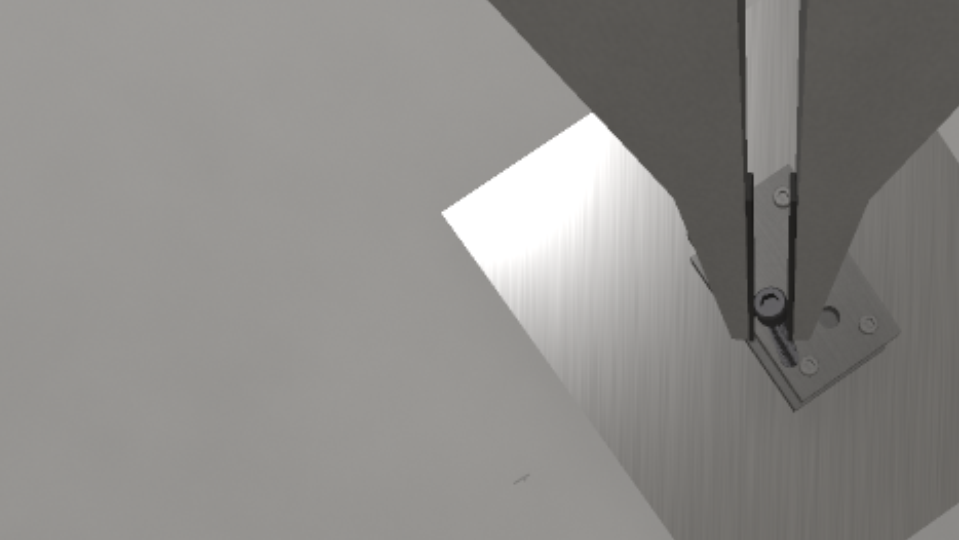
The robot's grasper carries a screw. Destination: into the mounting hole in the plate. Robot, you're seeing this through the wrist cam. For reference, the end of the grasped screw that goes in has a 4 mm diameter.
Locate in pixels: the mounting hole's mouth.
[829, 317]
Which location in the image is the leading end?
[790, 359]
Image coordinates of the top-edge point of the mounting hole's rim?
[829, 306]
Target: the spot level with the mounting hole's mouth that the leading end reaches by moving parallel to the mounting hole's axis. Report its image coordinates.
[787, 366]
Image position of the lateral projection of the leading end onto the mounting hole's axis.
[834, 308]
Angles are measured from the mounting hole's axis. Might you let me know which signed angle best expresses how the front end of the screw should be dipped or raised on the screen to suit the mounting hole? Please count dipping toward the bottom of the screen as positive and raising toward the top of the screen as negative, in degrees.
-11°
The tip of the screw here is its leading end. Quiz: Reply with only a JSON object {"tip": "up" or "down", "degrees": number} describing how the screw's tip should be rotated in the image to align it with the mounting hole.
{"tip": "up", "degrees": 11}
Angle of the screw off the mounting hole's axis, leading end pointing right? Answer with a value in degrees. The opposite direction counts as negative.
+13
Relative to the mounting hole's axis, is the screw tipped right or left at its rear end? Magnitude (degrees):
left, 13 deg
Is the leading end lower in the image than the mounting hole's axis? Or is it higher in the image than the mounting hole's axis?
lower
